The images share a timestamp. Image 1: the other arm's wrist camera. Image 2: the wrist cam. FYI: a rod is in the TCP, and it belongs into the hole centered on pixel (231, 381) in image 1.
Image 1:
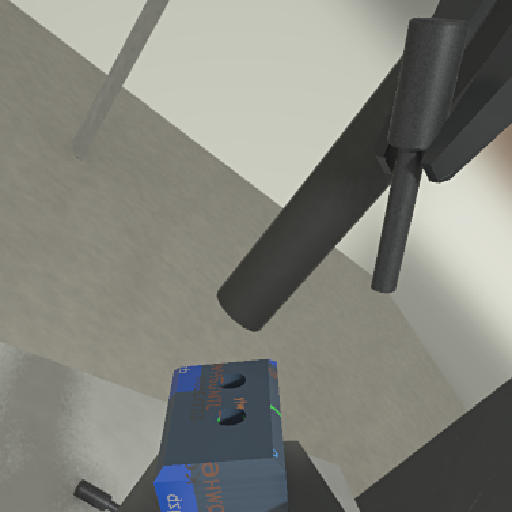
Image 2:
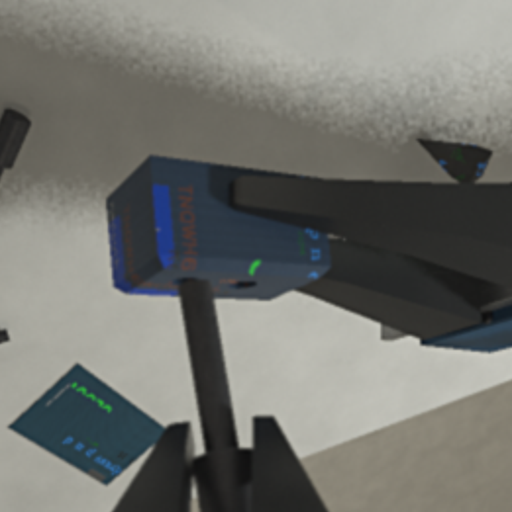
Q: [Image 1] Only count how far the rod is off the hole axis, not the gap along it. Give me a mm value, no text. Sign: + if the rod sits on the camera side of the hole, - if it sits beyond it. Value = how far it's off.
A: -21.3

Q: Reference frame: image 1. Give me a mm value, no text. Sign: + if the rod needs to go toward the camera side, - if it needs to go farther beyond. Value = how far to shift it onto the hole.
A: 21.3

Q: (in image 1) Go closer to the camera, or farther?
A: Closer.

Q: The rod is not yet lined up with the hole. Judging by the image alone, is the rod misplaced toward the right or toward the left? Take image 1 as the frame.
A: Toward the right

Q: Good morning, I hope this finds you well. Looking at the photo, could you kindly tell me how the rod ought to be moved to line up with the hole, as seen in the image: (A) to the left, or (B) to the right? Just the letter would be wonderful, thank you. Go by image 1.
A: A

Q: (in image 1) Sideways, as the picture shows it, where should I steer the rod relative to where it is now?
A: Further left

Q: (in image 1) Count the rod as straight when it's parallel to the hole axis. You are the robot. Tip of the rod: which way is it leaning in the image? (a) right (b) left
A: b

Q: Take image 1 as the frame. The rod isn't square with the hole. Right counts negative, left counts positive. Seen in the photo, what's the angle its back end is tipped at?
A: -8°

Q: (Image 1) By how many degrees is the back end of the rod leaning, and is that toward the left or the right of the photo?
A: 8°, toward the right.
